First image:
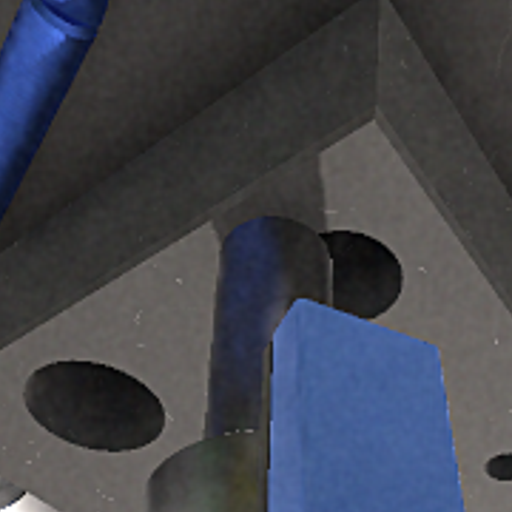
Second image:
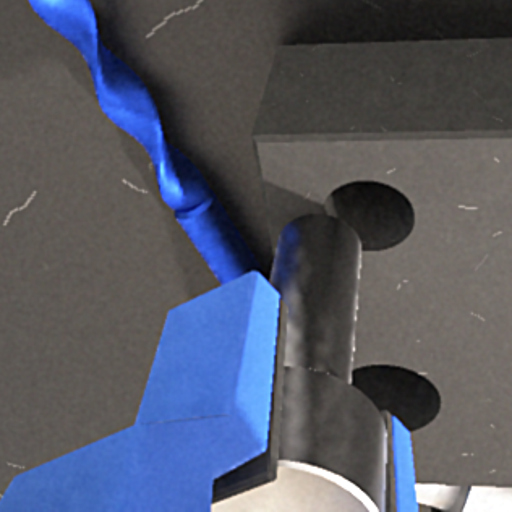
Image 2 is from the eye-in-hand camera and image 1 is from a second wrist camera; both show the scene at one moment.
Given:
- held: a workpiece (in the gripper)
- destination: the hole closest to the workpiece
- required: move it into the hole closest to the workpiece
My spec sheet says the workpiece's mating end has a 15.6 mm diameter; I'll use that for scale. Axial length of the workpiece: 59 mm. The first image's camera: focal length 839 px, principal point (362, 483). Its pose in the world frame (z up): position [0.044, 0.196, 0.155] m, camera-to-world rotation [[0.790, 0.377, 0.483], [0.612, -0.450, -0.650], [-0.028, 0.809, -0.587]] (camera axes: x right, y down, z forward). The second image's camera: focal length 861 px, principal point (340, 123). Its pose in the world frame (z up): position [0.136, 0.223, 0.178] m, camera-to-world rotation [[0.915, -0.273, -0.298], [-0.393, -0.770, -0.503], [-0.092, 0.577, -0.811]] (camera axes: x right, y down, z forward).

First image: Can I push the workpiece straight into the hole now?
No. Swing the workpiece's rear end 4.3° left, pivoting on its tip. Shift the workpiece 10.1 mm right and 3.4 mm away from the camera. Then guide it straight in.
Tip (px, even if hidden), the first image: (275, 255)
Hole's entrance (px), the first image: (343, 279)
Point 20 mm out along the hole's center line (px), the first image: (337, 381)
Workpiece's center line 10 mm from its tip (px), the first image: (274, 302)
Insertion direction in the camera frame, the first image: [0.03, -0.81, 0.59]
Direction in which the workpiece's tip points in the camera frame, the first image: [-0.05, -0.80, 0.60]
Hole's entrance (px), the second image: (367, 217)
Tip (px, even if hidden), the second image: (320, 240)
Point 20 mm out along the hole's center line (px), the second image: (359, 298)
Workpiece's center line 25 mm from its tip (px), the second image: (306, 337)
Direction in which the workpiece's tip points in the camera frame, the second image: [0.07, -0.51, 0.86]
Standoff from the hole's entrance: 0.6 mm
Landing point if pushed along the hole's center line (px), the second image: (320, 238)
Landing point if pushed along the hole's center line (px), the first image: (275, 252)
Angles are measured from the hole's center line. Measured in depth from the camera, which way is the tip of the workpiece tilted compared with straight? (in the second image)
Away from the camera
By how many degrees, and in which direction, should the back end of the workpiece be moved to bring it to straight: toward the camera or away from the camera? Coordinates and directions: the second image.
4.6°, away from the camera
